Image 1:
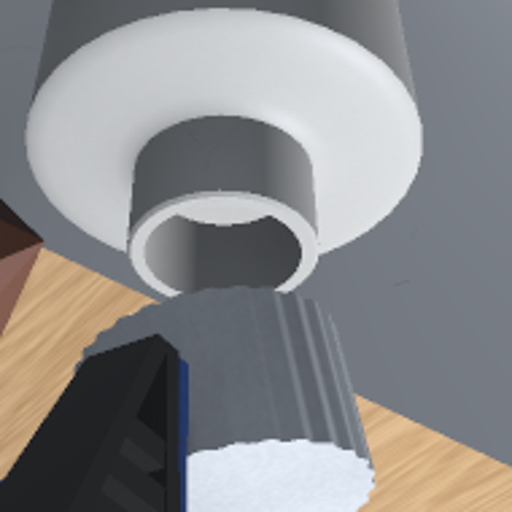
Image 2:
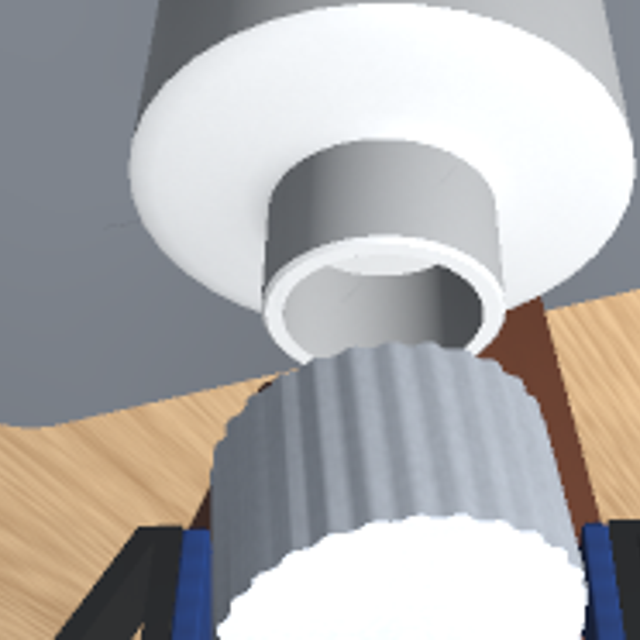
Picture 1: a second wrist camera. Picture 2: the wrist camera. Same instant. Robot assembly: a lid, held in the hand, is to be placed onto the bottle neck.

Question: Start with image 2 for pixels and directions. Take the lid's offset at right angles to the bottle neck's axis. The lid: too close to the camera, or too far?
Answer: Too far

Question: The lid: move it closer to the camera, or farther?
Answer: Closer

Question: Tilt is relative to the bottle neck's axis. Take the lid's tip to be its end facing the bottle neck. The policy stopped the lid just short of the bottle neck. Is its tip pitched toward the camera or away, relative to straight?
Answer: Its tip is pitched away from the camera.

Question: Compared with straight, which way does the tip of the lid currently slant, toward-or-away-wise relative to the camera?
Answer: Away from the camera

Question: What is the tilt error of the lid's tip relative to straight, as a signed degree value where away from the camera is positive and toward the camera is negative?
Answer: +8°

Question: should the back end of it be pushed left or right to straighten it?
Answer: left

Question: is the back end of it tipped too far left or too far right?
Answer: right
